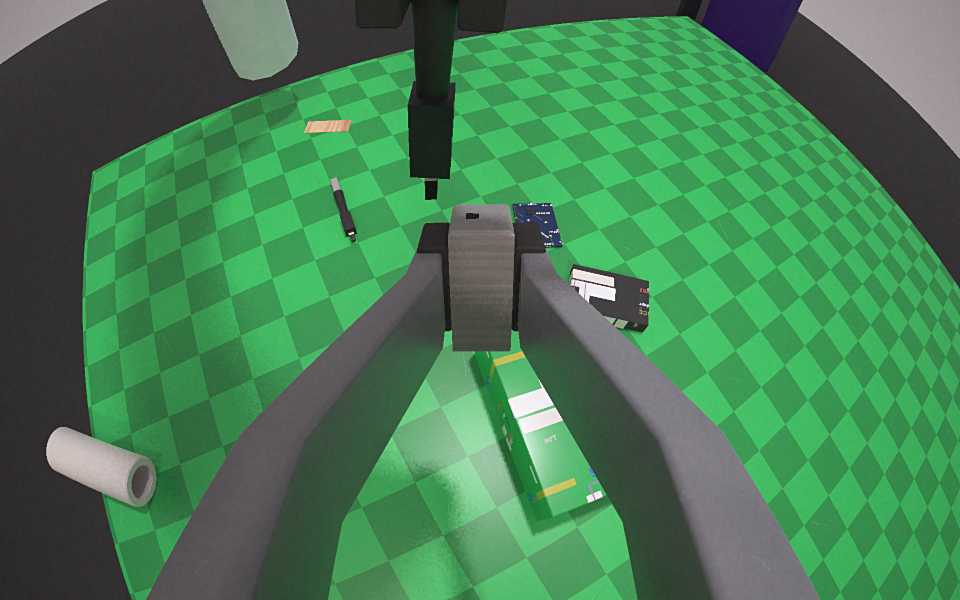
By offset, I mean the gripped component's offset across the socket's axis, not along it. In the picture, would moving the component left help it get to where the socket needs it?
No
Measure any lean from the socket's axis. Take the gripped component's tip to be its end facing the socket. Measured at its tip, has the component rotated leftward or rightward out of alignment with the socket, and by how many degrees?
Leftward, 3°
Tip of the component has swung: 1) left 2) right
1
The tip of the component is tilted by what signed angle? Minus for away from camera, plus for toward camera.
-27°
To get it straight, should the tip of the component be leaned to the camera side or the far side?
Lean it 27° to the camera side.
